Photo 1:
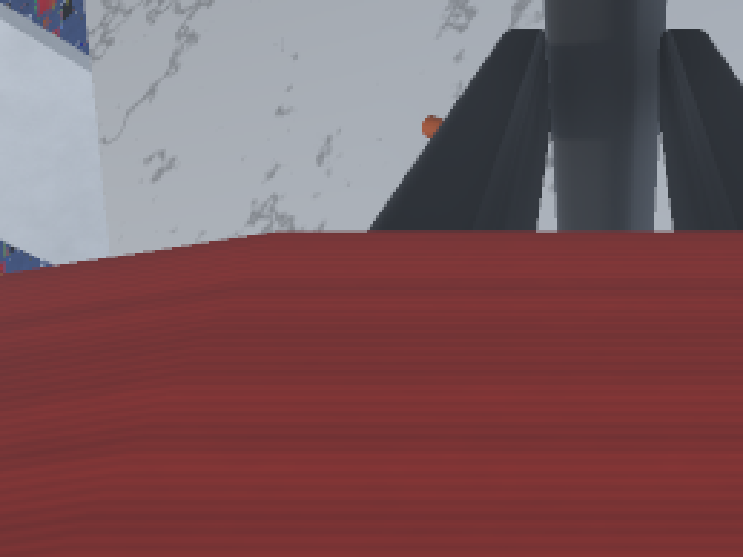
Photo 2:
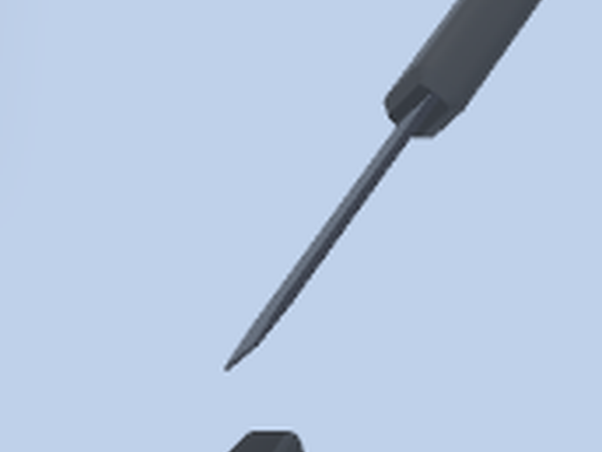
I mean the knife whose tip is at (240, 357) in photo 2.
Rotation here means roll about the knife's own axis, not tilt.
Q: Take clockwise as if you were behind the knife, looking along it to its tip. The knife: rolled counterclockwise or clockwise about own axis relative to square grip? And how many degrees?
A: 17 degrees clockwise

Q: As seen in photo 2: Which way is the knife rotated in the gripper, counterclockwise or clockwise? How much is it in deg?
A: 17 degrees counterclockwise

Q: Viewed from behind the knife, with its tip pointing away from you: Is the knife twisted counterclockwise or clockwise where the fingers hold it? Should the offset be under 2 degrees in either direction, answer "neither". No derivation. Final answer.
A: clockwise
